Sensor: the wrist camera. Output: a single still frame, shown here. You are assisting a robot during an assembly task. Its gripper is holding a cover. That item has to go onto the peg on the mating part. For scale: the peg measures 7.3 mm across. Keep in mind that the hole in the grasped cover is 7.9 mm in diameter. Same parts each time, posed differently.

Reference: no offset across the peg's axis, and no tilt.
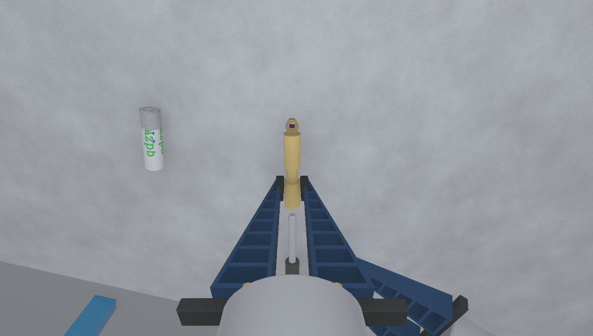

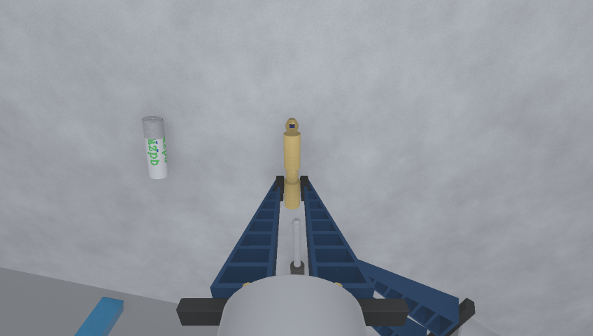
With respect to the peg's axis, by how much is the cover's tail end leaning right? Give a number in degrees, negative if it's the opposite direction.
+1

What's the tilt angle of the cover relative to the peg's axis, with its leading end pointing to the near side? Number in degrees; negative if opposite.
0

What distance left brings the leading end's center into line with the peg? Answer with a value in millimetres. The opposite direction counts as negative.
-3.3

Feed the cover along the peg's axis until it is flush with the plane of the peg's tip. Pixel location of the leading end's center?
(292, 218)

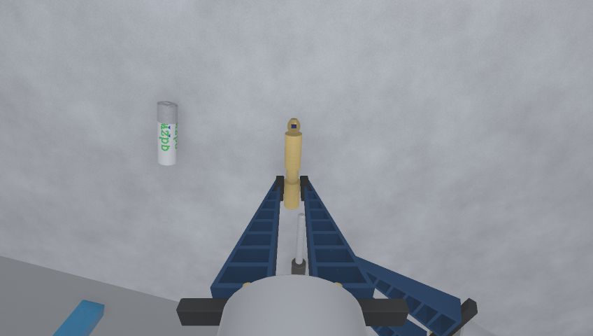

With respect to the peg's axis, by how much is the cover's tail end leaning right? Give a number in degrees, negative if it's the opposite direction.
0

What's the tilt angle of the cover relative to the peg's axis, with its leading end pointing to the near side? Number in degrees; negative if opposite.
-2

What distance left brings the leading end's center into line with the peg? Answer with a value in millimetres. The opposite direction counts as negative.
-9.7

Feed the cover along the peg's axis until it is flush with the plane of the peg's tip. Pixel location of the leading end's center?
(291, 214)

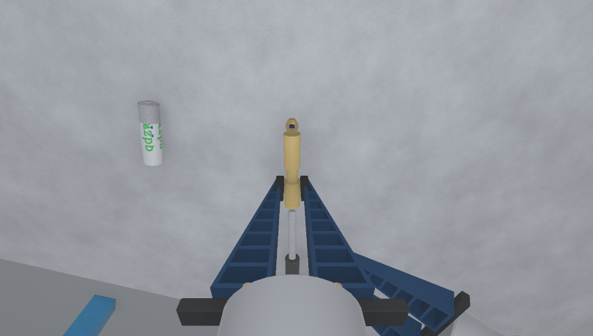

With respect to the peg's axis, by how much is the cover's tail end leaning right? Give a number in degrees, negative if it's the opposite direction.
0

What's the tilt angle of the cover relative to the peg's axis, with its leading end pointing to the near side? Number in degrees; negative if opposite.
0

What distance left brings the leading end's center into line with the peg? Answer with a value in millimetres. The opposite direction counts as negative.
0.0

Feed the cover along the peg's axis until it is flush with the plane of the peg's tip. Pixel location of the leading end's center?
(292, 210)
